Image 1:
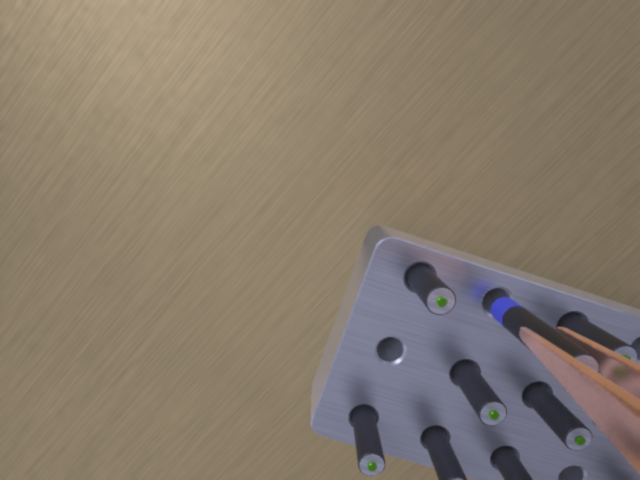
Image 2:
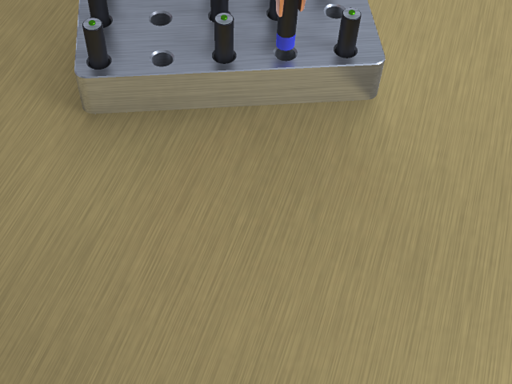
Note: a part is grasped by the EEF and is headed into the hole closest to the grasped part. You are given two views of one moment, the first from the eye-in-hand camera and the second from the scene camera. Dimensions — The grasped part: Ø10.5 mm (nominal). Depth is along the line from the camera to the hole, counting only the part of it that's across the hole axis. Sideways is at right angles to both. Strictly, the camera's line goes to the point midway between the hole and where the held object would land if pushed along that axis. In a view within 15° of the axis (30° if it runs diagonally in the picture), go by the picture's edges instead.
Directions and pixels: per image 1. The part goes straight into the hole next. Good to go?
Not yet. Move the part 1 mm toward the top of the picture and 1 mm to the near side. Then slide it straight in.
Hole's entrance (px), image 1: (497, 302)
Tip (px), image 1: (503, 308)
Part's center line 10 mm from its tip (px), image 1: (516, 319)
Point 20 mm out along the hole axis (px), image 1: (524, 323)
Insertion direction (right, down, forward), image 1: [0.00, -0.21, 0.98]
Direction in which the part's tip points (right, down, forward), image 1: [0.00, -0.21, 0.98]
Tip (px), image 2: (285, 44)
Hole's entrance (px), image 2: (285, 52)
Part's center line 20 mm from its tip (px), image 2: (287, 16)
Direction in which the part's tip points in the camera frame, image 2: [-0.03, 0.61, 0.79]
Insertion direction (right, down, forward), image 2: [-0.03, 0.61, 0.79]
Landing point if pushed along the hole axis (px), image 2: (284, 51)
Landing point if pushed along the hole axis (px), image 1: (497, 304)
